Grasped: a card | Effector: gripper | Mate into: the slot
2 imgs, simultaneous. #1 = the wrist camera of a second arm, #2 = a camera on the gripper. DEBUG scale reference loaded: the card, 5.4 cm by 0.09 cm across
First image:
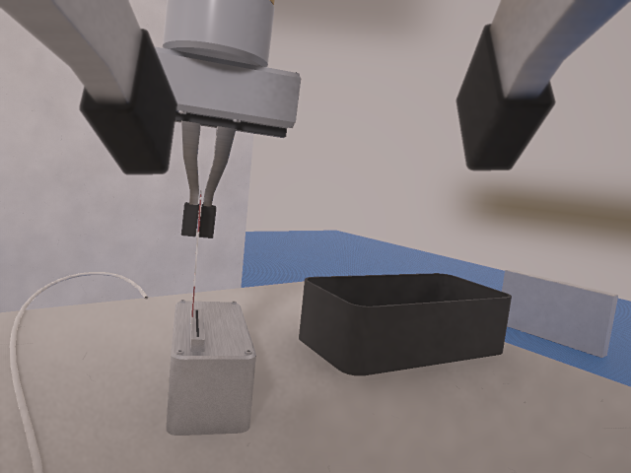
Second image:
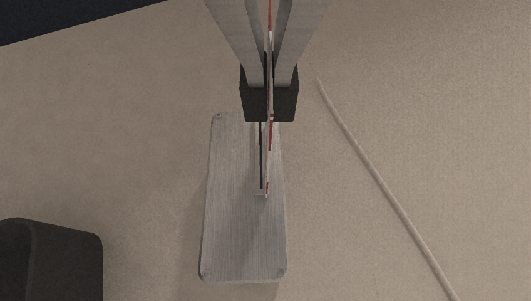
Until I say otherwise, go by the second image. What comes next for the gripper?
Move the card 4 mm left and 6 mm away from the camera. Then guide it straight in.
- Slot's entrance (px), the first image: (197, 322)
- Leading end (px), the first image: (192, 317)
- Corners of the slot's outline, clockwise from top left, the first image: (195, 310), (197, 310), (199, 336), (196, 336)
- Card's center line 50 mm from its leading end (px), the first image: (197, 246)
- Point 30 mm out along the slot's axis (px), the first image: (200, 279)
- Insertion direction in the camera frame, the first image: [-0.10, 0.99, 0.13]
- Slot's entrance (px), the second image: (260, 149)
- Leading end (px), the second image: (266, 157)
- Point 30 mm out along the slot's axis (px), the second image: (260, 125)
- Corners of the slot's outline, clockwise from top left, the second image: (258, 116), (261, 116), (262, 187), (260, 187)
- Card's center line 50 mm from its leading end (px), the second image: (268, 112)
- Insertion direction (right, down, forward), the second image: [-0.02, 0.44, 0.90]
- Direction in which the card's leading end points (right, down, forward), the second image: [-0.02, 0.44, 0.90]
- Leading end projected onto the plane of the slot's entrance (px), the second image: (266, 158)
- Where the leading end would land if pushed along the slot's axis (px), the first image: (191, 319)
